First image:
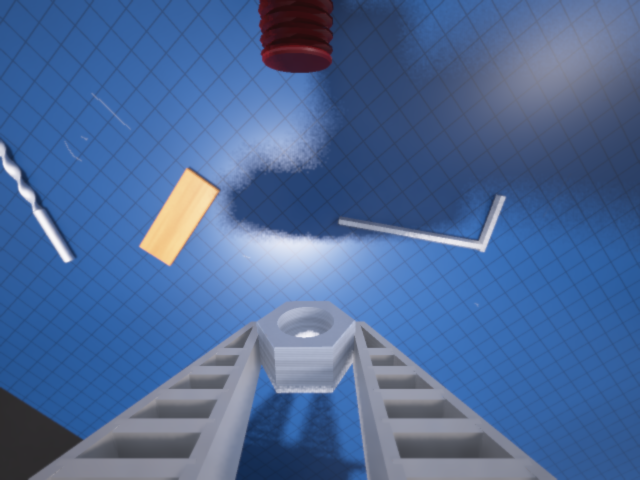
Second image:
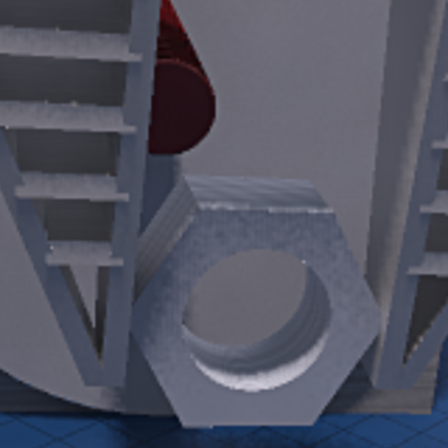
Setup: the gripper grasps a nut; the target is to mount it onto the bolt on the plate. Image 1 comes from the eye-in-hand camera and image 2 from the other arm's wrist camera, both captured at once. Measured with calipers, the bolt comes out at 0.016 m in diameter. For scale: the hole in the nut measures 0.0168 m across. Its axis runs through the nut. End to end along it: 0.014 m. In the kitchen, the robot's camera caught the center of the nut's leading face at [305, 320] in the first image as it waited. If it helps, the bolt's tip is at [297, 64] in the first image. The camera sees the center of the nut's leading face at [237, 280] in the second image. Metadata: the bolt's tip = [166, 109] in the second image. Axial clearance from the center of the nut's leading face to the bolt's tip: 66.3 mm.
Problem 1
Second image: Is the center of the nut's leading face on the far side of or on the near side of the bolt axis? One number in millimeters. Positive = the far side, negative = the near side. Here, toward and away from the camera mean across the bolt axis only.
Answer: 1
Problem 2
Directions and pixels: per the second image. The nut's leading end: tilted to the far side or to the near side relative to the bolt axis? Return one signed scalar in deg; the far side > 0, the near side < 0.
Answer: 3
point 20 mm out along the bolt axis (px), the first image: [299, 158]
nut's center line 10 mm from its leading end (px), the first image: [306, 349]
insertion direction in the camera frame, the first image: [0.00, -0.95, -0.31]
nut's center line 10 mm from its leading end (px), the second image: [252, 309]
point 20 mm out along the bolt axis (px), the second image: [182, 151]
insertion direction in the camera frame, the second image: [-0.24, -0.39, 0.89]
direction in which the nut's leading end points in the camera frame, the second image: [-0.26, -0.33, 0.91]
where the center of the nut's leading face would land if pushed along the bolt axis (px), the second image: [171, 112]
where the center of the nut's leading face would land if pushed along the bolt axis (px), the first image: [301, 64]
